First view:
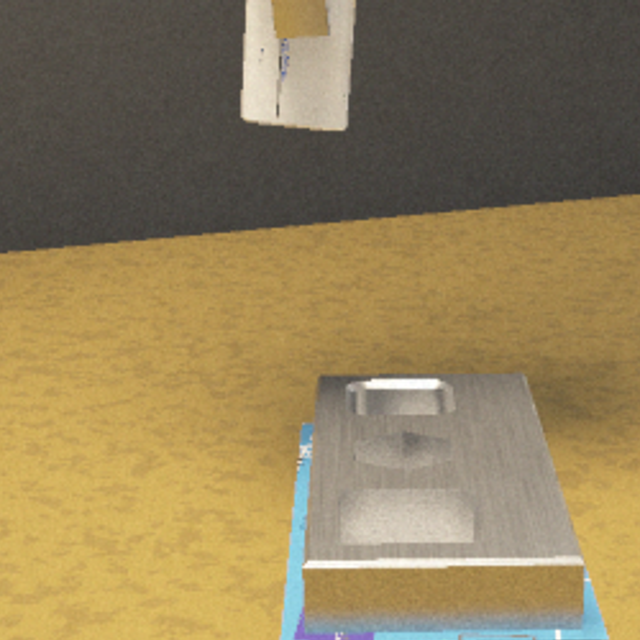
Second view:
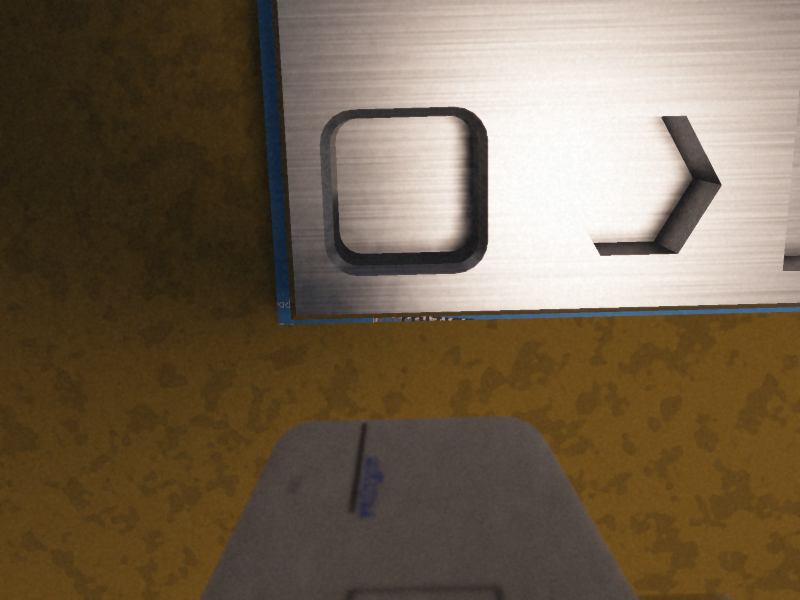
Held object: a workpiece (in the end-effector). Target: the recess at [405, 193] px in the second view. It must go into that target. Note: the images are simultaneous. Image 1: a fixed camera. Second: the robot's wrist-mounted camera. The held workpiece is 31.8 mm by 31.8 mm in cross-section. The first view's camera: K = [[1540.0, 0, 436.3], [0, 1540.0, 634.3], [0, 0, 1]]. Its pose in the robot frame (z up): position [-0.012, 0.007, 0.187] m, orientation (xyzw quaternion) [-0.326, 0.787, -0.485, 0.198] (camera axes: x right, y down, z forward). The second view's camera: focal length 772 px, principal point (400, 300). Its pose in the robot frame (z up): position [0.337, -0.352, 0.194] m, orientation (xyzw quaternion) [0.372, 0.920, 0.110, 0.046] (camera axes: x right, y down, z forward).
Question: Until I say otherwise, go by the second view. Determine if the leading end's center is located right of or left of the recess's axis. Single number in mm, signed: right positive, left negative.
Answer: 0

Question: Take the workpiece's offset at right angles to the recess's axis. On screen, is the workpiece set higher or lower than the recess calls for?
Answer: lower

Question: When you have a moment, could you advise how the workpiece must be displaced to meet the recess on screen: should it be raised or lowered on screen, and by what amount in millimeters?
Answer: Raised, 32 mm

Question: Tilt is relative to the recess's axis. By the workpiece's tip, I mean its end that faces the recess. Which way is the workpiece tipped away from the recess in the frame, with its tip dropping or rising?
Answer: dropping

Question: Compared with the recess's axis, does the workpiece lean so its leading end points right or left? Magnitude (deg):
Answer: 0°

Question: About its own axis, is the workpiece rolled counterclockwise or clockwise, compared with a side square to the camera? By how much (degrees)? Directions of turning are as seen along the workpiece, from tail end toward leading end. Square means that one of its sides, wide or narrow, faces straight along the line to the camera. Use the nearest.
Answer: 1° clockwise
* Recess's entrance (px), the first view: (399, 397)
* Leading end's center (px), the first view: (295, 119)
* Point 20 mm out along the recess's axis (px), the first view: (399, 338)
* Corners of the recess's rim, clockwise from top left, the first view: (351, 382), (445, 381), (450, 412), (351, 413)
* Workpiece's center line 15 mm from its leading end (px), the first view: (298, 68)
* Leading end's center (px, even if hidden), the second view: (412, 548)
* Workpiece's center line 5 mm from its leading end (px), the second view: (412, 569)
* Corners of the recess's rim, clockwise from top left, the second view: (327, 119), (479, 115), (479, 264), (334, 268)
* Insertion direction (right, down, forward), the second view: [0.00, -0.24, 0.97]
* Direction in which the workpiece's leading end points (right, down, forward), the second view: [0.00, -0.14, 0.99]
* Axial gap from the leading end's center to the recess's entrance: 90 mm
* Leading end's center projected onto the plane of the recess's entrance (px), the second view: (406, 333)
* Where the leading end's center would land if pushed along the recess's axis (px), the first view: (305, 397)

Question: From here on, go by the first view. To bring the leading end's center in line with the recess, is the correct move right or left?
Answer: Right

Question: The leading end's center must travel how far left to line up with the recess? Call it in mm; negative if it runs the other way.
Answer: -32
